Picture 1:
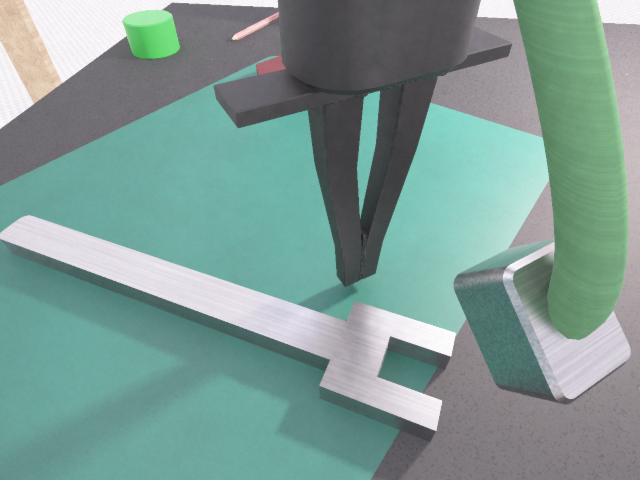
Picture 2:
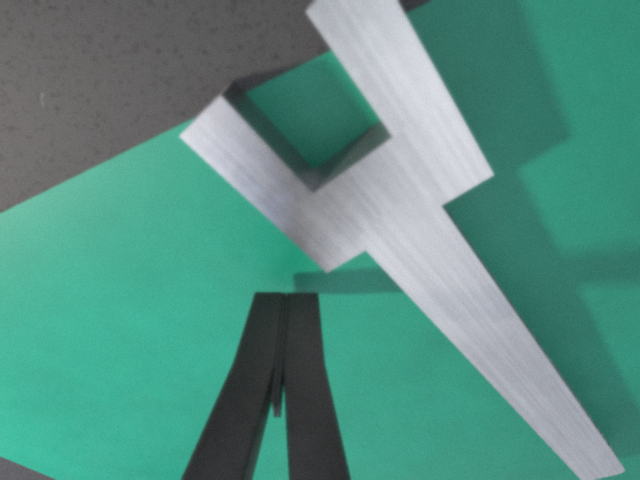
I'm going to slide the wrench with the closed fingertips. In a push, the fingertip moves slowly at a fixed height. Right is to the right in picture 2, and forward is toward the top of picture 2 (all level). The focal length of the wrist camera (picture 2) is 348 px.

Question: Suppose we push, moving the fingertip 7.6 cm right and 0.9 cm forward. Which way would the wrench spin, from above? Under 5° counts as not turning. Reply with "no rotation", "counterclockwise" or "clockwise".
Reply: clockwise

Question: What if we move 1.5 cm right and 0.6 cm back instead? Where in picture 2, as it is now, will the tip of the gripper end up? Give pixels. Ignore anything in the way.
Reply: [329, 313]

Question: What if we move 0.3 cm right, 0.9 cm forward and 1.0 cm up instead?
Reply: [292, 306]

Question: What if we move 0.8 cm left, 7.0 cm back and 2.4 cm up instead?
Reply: [273, 460]

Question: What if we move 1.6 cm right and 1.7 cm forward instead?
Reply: [334, 264]
